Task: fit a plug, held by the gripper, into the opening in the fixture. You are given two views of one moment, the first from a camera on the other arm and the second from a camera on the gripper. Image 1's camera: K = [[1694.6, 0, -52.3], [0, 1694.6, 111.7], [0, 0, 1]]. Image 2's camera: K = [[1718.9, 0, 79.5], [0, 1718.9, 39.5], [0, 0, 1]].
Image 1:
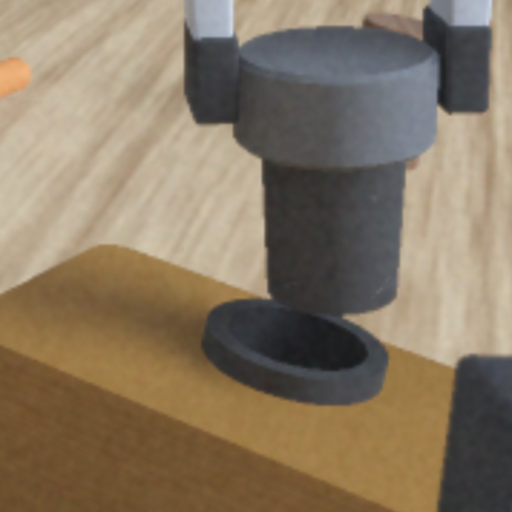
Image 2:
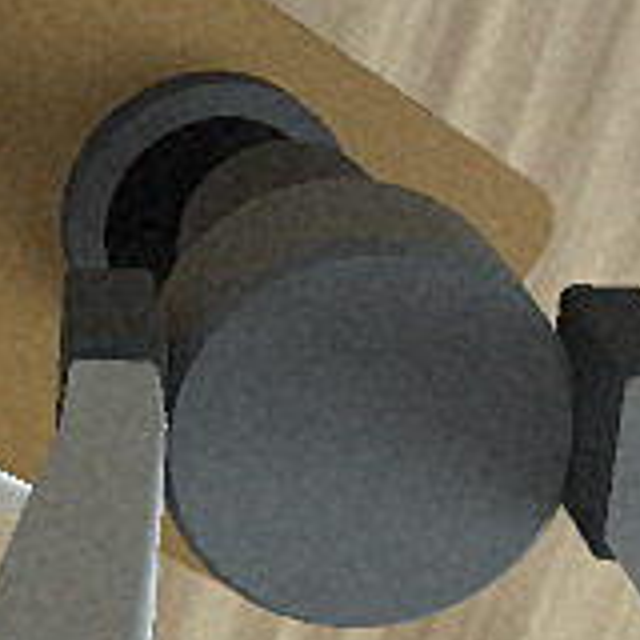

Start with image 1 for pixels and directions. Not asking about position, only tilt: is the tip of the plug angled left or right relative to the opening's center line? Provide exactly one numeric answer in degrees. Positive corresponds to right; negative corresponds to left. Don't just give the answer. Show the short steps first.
Tip at [331, 289]
30 mm back along its center line: [333, 120]
If it were straight, that would be at [370, 122]
The difference has a component of 36.3 px left
At about 6.29 px/mm, that's 36.3 / 6.29 = 5.8 mm
Its tail end leans asin(5.8 / 30) = 11° that way, so its tip points right
Final answer: +11

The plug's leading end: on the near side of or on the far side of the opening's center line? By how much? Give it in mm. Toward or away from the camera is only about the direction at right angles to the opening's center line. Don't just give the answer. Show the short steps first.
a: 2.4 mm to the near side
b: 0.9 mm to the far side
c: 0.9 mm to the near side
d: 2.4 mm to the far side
Image 1: tip at [331, 289], opening at [297, 337]
Image 2: tip at [286, 244], opening at [216, 226]
Let g be the gap along the axis, d the offset away from image 1's camera, and s the offset to the right in image 1
s ≈ 3.8 mm
In image 1 it looks 9.2 mm out along the axis: 0.92 g + 0.39 d = 9.2
In image 2 it looks 4.1 mm across the axis (right is positive): 0.84 d + 0.55 s = 4.1
Solving: g = 9.0 mm, d = 2.4 mm
Final answer: d
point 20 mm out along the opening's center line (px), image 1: [321, 228]
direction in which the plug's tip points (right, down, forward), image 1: [0.06, 0.95, 0.30]
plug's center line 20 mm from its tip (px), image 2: [321, 326]
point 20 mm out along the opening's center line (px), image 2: [282, 303]
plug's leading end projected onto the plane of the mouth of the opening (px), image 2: [256, 212]
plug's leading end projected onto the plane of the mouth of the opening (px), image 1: [320, 337]
